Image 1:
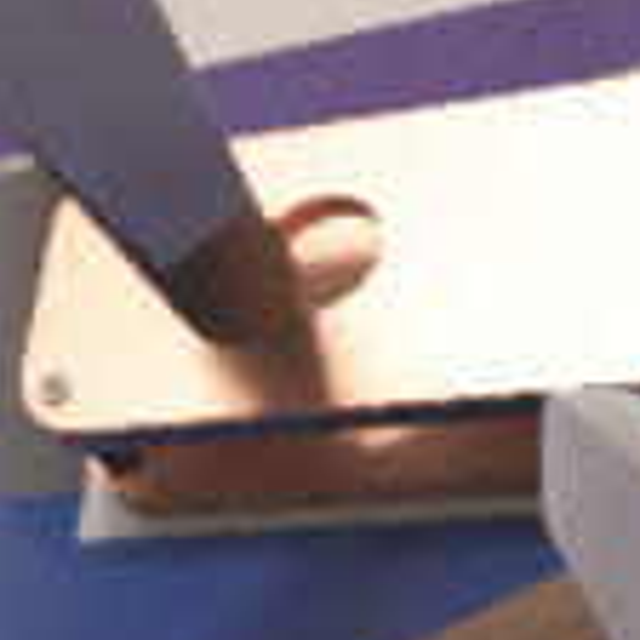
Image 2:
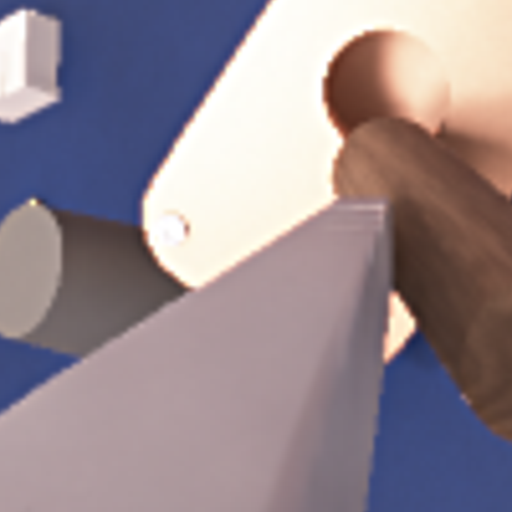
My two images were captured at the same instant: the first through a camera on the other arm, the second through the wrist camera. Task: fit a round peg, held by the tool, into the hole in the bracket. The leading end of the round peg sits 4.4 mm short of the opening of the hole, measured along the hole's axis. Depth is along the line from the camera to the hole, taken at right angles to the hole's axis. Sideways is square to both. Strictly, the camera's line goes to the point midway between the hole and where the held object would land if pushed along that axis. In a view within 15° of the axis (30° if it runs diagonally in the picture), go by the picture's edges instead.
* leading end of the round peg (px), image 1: [235, 285]
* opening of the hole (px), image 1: [317, 252]
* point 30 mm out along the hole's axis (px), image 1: [206, 89]
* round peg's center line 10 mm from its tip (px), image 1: [211, 253]
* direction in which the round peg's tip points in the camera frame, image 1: [0.30, 0.34, 0.89]
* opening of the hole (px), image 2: [385, 92]
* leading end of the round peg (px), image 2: [390, 175]
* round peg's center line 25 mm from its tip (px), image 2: [434, 225]
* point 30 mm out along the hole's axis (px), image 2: [352, 141]
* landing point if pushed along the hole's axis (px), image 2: [394, 168]
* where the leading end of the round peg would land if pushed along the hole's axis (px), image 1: [251, 305]
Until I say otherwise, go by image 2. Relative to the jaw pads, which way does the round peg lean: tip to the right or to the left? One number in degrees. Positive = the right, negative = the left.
-13
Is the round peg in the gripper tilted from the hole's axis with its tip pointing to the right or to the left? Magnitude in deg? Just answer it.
17° left
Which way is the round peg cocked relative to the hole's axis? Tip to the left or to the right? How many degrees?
17° left
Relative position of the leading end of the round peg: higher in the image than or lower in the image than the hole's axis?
lower
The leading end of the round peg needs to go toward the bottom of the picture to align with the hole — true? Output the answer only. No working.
no
